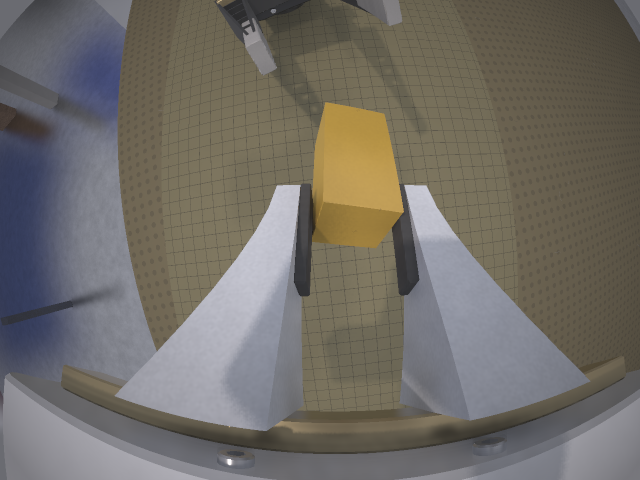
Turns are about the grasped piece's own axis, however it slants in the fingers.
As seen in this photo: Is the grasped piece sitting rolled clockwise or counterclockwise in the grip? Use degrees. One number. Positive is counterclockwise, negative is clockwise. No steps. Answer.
-13
